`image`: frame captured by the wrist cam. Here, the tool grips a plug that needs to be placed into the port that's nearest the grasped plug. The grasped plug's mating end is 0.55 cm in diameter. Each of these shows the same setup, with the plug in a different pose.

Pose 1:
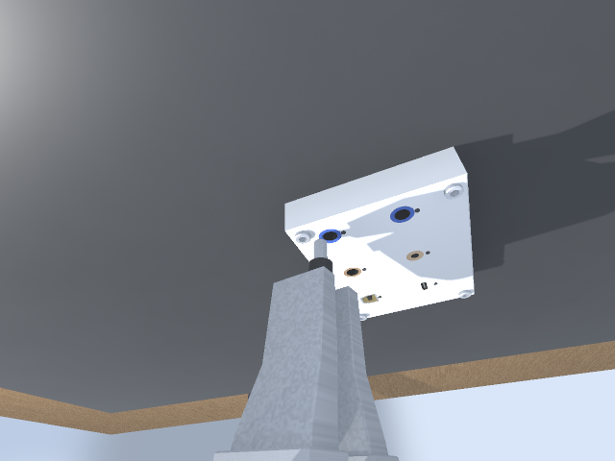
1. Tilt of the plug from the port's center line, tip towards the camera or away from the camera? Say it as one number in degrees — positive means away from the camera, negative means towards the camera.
-2.0
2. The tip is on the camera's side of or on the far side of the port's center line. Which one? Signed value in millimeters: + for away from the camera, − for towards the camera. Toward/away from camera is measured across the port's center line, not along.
+0.2
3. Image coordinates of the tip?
(320, 241)
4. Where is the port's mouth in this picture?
(330, 236)
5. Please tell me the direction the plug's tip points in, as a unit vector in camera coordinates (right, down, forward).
[0.00, -0.80, 0.59]
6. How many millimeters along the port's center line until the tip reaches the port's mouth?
2.1 mm

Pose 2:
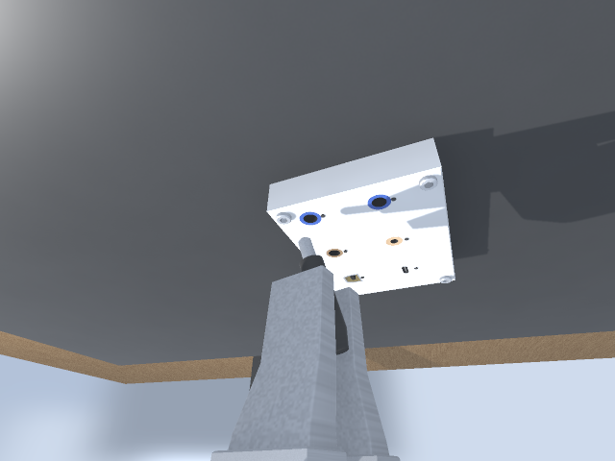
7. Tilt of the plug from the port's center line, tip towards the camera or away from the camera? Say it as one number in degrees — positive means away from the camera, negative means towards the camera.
+2.5
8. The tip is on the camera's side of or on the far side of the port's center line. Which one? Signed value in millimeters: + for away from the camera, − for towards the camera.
-1.8
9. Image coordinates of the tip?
(304, 239)
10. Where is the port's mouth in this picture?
(310, 218)
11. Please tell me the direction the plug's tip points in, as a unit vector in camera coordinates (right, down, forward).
[-0.27, -0.78, 0.56]
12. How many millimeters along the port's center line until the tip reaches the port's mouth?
12.3 mm

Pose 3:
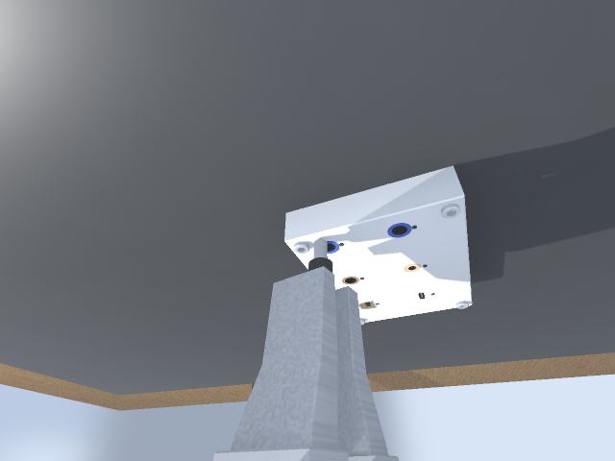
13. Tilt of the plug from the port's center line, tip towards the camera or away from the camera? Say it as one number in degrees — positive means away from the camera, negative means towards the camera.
-0.5
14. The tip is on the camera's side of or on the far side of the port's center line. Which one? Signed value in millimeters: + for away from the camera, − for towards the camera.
-5.2
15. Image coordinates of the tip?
(320, 241)
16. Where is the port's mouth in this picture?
(328, 247)
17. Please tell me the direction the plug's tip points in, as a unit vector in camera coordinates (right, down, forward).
[0.00, -0.80, 0.59]
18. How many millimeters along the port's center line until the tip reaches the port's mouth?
0.4 mm
